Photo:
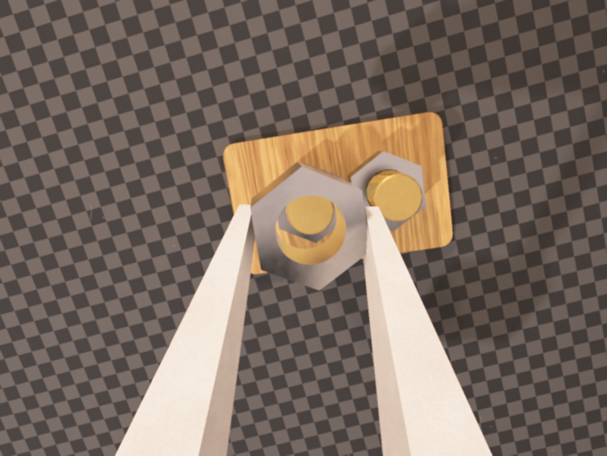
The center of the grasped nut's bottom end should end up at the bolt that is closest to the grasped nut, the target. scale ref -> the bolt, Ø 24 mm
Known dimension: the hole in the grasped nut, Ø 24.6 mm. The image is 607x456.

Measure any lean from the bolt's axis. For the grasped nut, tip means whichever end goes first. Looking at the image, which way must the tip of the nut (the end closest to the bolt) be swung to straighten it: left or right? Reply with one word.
right
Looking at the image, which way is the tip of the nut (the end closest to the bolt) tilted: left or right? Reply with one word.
left
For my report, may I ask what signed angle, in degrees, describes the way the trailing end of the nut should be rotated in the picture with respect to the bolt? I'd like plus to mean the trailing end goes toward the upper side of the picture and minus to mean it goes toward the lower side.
+3°
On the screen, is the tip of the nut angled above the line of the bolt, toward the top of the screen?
Yes
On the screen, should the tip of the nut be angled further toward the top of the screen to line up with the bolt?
No
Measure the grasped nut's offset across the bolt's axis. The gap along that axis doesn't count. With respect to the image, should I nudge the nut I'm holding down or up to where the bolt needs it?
down
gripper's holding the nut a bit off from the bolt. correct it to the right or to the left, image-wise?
to the right
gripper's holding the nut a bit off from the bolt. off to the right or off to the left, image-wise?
to the left
